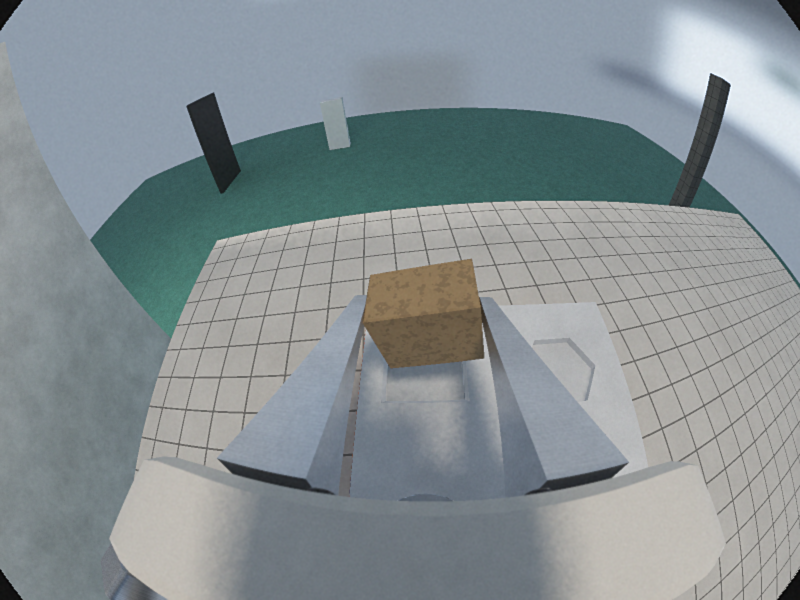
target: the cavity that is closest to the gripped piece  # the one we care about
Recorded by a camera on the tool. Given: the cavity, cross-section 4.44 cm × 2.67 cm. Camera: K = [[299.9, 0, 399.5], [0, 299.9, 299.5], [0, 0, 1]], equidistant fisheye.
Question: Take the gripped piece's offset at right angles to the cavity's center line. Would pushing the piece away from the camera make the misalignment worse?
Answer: Yes
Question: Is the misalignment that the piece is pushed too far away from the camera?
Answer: Yes
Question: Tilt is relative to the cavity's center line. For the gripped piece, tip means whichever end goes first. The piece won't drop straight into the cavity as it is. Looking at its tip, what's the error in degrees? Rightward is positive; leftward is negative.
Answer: +11°
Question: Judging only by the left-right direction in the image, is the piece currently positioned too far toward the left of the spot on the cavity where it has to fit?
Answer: No
